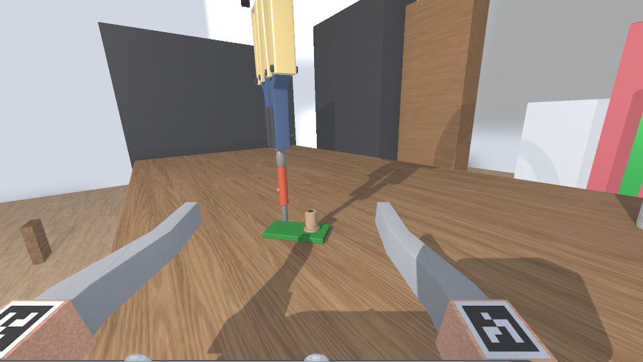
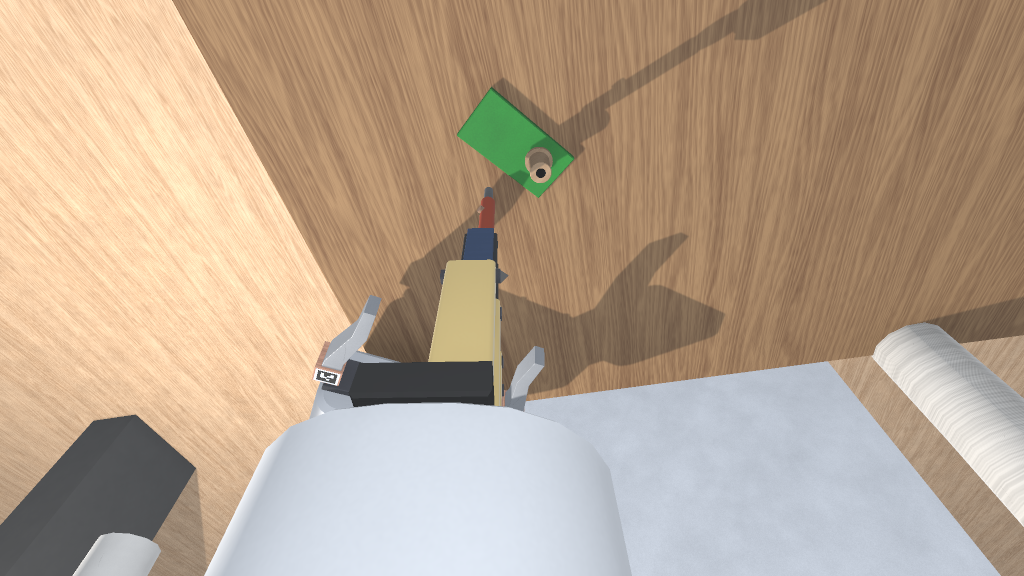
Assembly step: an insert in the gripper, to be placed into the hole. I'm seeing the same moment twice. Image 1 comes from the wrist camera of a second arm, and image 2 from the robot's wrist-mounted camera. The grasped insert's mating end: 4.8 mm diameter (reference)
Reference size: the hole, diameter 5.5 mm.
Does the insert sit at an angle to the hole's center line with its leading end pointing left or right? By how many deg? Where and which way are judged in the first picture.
0 degrees
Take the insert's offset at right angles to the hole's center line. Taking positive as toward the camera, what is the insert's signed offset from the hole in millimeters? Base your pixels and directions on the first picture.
+18 mm
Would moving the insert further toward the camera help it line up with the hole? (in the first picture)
No
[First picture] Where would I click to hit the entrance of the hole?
(311, 211)
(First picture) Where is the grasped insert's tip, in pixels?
(285, 220)
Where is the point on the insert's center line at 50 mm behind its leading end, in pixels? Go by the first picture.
(281, 164)
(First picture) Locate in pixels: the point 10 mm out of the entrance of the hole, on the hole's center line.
(310, 201)
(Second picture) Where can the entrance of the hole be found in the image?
(540, 173)
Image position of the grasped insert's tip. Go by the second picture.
(488, 190)
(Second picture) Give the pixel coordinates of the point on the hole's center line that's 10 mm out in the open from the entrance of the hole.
(542, 180)
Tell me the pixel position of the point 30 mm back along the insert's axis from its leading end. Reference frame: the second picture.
(487, 216)
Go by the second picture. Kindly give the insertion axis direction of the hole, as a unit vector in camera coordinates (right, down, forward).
[-0.01, -0.60, 0.80]
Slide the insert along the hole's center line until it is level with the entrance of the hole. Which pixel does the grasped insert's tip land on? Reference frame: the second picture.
(488, 190)
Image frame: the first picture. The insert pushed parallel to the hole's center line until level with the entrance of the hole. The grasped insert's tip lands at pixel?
(285, 220)
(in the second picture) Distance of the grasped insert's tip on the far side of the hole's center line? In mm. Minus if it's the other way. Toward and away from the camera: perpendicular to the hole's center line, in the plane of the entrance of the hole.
8
